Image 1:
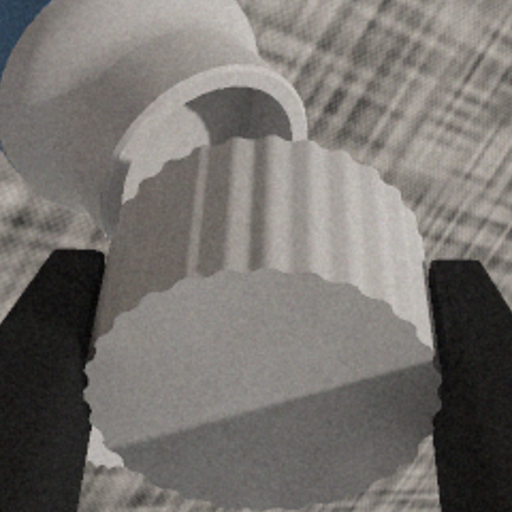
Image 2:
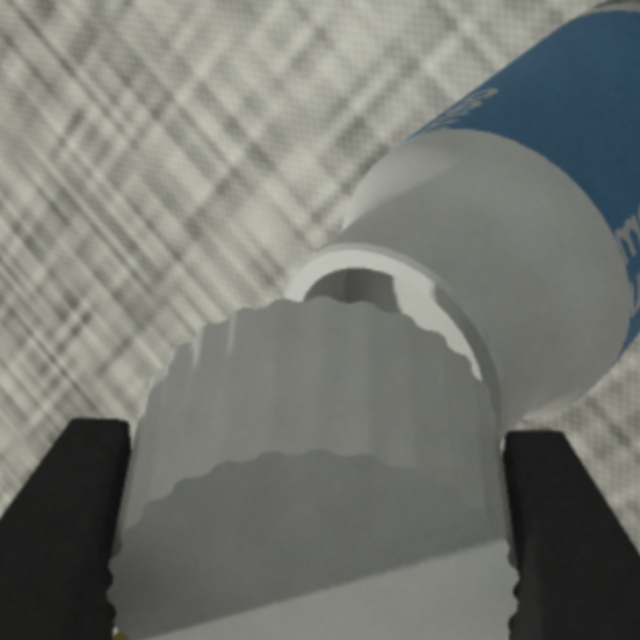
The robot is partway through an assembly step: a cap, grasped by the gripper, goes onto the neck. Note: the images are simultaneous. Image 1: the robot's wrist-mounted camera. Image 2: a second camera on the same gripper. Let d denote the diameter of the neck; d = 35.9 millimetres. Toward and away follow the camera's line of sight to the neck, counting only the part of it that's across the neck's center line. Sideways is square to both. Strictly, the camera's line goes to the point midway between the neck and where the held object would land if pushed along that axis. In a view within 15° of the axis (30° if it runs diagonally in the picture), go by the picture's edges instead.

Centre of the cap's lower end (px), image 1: [267, 261]
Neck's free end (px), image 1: [211, 172]
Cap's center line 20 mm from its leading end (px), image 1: [264, 371]
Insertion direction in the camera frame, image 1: [-0.56, -0.49, 0.67]
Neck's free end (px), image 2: [387, 365]
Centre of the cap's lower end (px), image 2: [318, 440]
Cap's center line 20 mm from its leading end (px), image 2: [314, 567]
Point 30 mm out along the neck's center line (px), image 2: [248, 496]
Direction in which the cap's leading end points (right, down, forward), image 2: [0.00, -0.57, 0.82]
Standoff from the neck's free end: 19.1 mm
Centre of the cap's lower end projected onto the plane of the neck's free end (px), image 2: [402, 360]
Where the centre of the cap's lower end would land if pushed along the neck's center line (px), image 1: [198, 187]
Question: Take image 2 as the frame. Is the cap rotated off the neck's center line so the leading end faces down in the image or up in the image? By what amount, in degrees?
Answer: Up, 29°
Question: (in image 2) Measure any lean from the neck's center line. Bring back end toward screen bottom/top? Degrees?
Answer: Toward screen top, 29°
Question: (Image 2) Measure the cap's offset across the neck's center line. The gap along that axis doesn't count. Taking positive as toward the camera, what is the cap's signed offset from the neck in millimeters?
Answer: +2.9 mm
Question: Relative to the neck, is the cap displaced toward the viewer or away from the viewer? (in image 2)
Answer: Toward the viewer
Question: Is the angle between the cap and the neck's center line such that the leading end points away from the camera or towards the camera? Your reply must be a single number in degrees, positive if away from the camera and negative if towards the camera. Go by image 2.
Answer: 19
